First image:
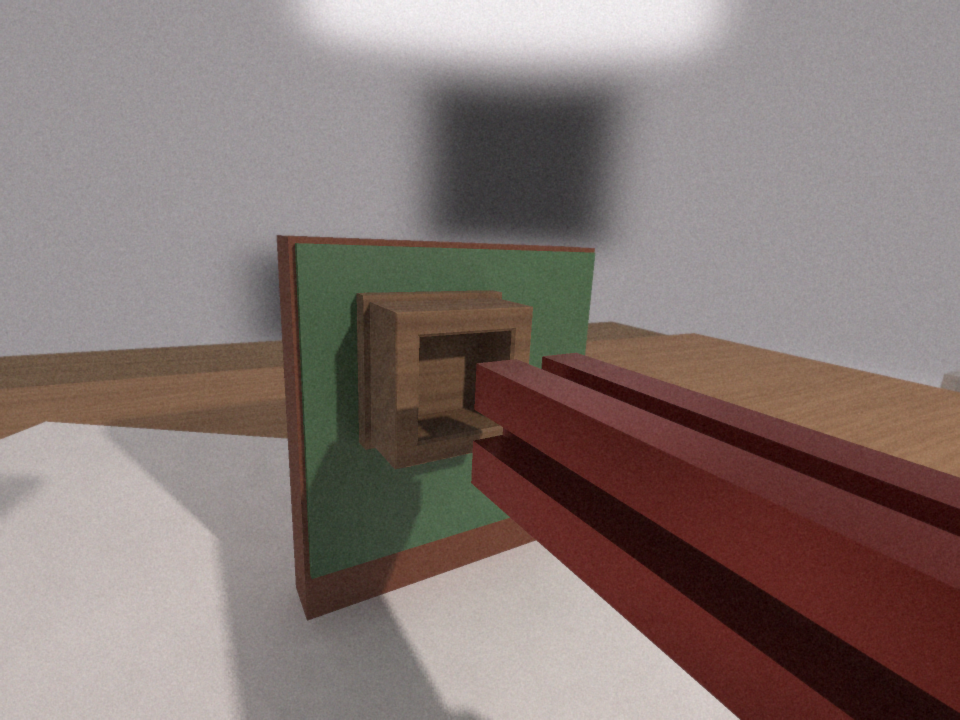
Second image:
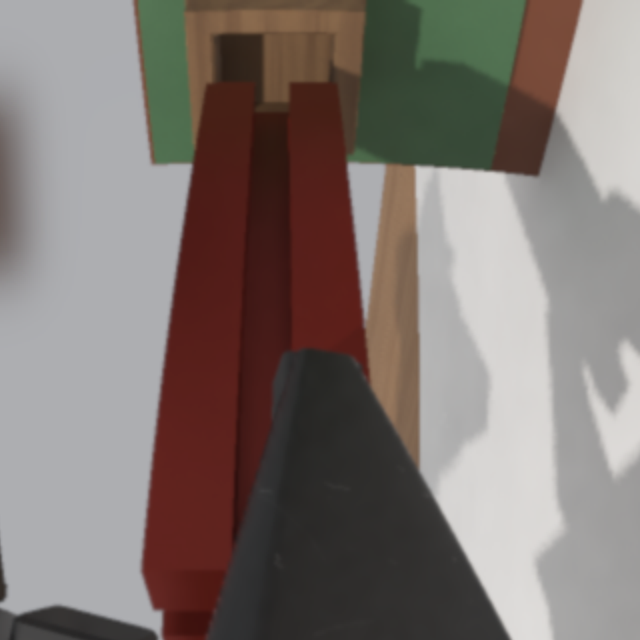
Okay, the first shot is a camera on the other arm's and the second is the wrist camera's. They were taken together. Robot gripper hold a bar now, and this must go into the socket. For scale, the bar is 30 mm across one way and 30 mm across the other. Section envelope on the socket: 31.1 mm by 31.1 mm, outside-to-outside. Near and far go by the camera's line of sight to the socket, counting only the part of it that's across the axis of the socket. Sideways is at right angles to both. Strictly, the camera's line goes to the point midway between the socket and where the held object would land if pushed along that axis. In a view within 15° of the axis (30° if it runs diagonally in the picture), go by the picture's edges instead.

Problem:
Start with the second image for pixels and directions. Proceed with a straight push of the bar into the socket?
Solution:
Yes. It's lined up and straight, so slide it straight in.

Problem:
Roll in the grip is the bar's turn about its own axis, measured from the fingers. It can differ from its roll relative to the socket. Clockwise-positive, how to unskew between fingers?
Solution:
+13°

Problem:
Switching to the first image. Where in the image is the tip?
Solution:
(525, 415)

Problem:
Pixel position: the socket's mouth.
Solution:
(467, 385)

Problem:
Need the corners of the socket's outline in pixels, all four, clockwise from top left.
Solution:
(420, 337), (513, 331), (507, 425), (419, 442)

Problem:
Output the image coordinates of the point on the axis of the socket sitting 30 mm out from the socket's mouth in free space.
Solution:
(527, 418)

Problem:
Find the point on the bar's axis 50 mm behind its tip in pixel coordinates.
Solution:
(704, 514)

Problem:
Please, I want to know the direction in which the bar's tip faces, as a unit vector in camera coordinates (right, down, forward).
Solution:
[-0.52, -0.23, 0.82]

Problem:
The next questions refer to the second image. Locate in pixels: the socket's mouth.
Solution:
(274, 85)

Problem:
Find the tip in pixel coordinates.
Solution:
(271, 135)

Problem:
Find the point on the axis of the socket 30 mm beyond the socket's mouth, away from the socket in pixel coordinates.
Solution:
(273, 136)

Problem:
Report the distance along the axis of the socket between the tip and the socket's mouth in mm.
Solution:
29.1 mm

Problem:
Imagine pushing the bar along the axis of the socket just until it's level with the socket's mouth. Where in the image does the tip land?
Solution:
(273, 85)

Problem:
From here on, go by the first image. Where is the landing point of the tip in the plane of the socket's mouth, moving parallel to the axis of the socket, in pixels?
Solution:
(467, 383)

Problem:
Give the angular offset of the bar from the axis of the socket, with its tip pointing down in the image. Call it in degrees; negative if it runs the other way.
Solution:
0
